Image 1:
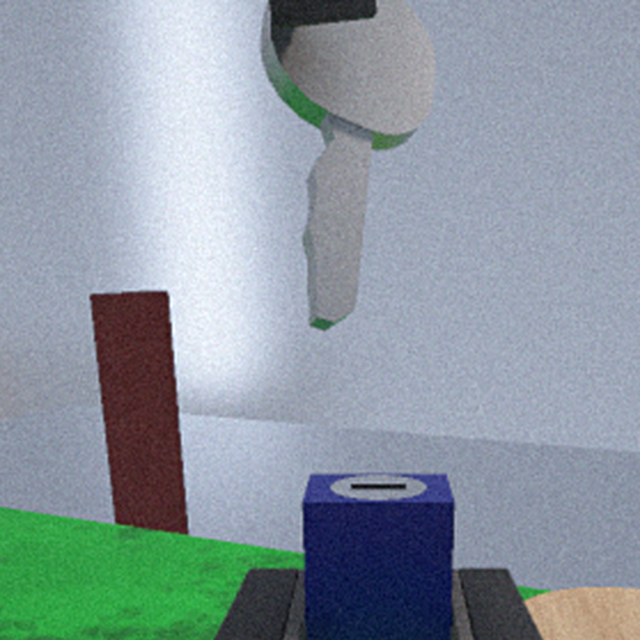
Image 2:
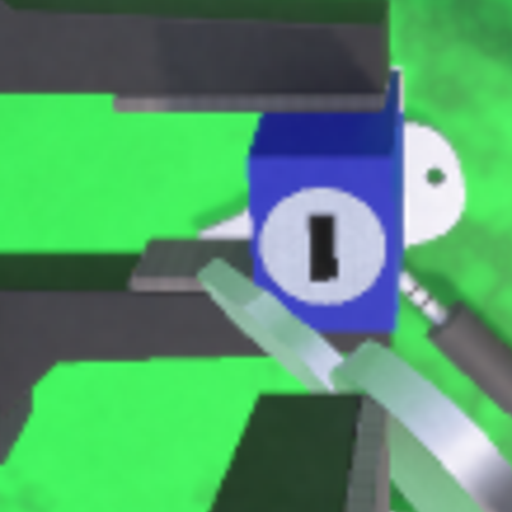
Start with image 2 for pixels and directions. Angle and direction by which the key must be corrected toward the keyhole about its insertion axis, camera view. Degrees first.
26° clockwise
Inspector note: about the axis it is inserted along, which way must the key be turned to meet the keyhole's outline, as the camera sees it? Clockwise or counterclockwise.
clockwise
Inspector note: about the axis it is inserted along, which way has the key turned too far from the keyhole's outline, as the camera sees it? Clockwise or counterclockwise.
counterclockwise
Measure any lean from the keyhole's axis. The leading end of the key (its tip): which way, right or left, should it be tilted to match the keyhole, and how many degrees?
Right, 34°
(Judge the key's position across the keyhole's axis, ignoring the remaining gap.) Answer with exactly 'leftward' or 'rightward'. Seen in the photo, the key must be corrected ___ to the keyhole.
rightward
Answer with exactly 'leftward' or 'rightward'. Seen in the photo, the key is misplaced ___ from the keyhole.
leftward
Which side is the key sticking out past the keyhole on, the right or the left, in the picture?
left
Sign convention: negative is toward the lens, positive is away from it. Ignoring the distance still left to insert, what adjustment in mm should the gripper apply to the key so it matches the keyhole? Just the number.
4.5
